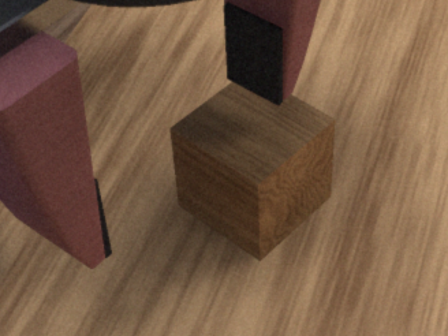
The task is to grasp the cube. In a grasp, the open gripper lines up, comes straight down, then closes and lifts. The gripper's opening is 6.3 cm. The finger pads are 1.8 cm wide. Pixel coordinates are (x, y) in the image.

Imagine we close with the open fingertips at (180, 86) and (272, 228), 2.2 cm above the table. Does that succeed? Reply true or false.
true
